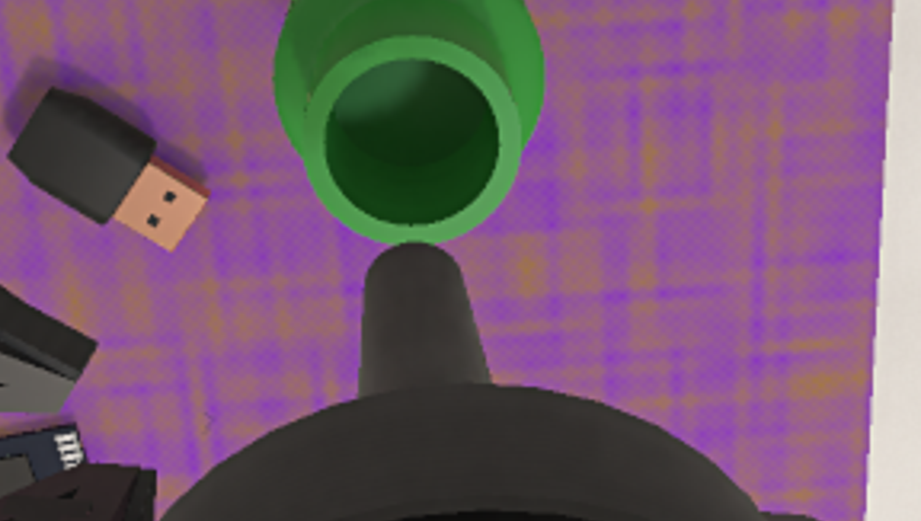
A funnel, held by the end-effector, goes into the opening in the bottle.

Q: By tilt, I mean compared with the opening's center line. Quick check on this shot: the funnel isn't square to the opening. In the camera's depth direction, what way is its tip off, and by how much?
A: Toward the camera, 2°
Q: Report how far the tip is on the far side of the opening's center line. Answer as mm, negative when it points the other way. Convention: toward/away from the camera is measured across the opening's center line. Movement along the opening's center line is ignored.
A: 5
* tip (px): (414, 287)
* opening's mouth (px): (411, 144)
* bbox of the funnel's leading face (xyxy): [364, 241, 463, 331]
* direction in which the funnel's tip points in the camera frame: [-0.06, -0.38, 0.92]
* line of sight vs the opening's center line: 18°
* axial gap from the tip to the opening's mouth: 27 mm
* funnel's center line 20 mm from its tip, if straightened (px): (417, 390)
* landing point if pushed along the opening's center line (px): (410, 187)
